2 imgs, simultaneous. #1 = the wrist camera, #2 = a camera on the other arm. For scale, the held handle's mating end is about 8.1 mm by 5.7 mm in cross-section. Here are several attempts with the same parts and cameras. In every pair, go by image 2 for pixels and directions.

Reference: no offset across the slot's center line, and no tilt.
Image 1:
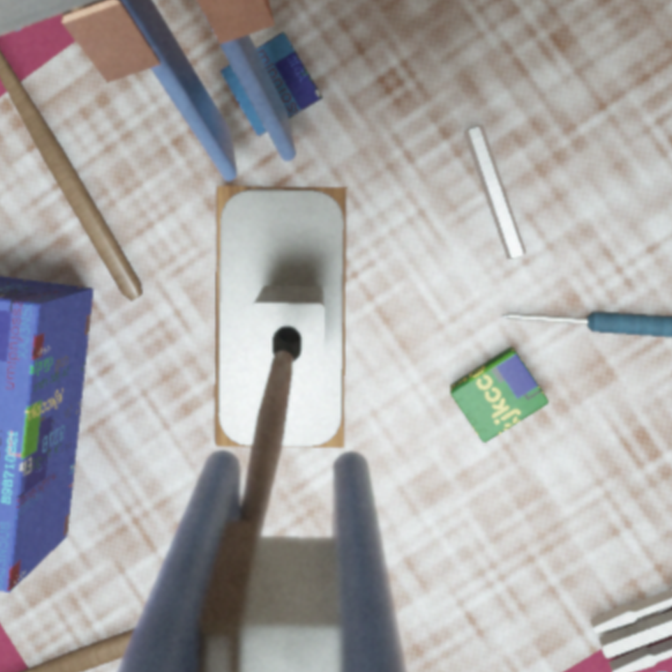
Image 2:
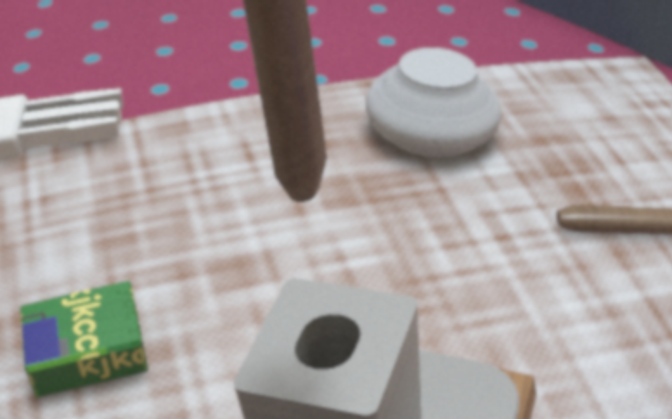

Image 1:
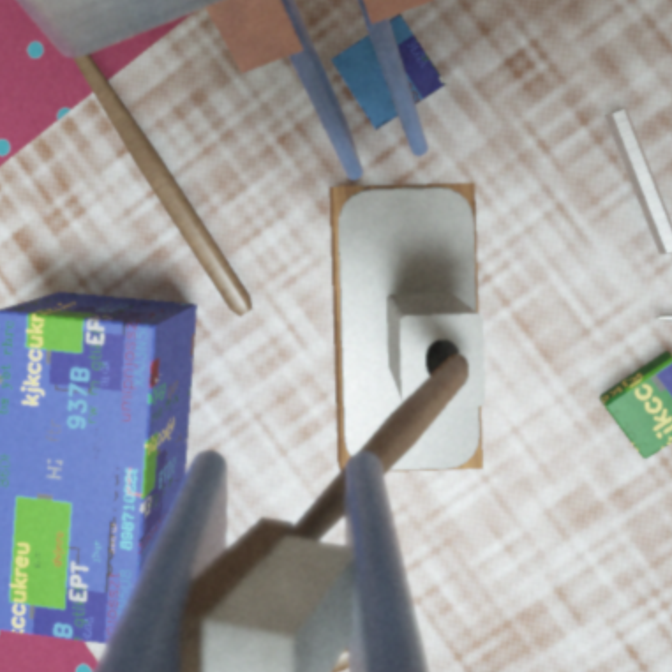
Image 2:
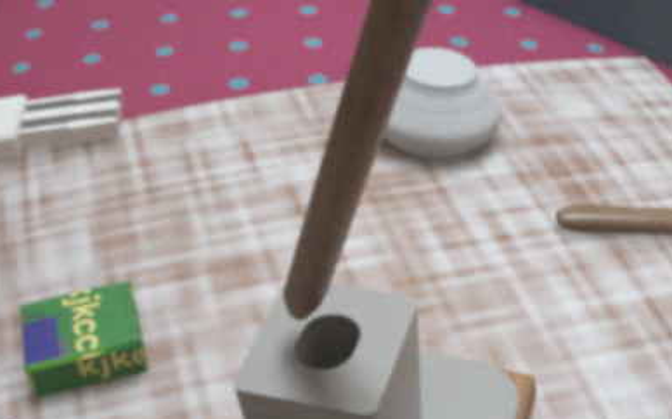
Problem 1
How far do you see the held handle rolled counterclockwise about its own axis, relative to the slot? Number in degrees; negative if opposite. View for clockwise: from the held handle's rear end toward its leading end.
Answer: -2

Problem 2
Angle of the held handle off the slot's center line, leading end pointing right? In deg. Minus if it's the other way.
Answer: -17

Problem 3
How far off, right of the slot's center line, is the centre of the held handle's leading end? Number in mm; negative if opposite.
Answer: -3.1

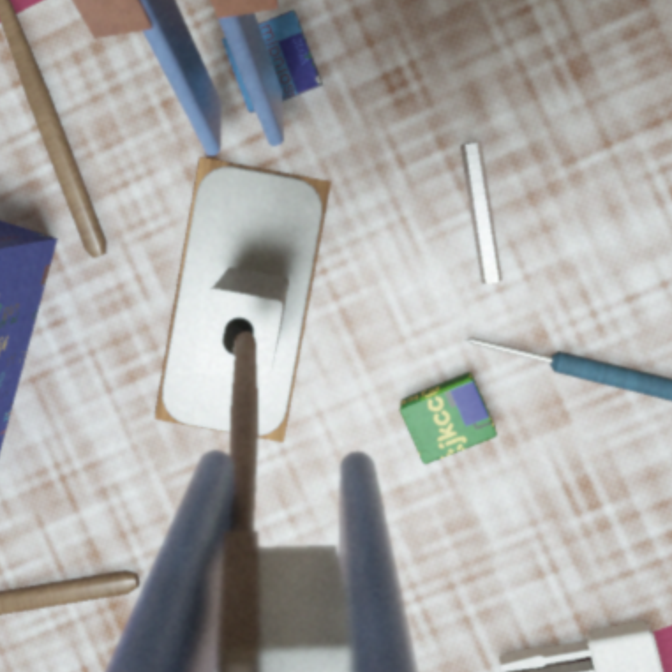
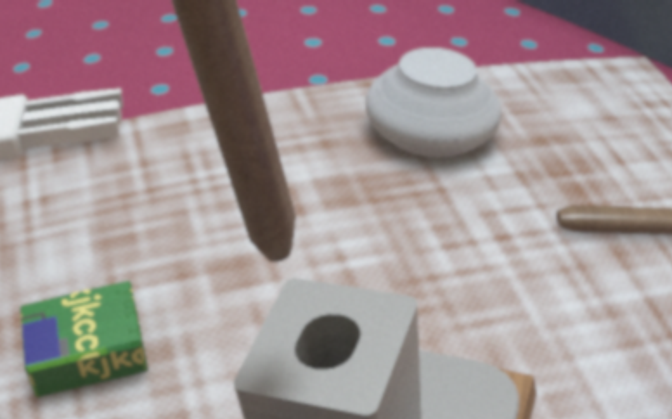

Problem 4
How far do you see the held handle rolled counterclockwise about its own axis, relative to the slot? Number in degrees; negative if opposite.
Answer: +10

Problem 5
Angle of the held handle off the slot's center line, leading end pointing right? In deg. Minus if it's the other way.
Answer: +5

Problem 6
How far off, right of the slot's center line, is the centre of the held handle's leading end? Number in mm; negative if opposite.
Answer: -4.4

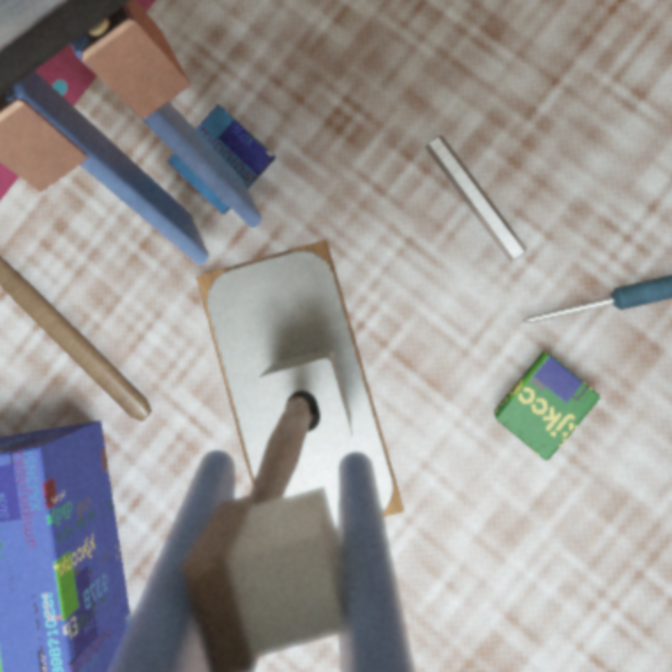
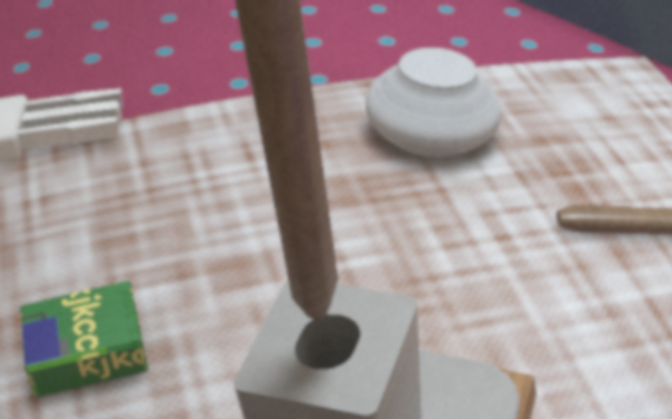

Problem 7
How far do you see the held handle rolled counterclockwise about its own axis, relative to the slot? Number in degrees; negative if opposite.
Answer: 0

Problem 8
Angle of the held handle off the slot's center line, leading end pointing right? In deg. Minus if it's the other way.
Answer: 0

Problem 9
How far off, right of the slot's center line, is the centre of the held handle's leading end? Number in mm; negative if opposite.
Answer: -0.6
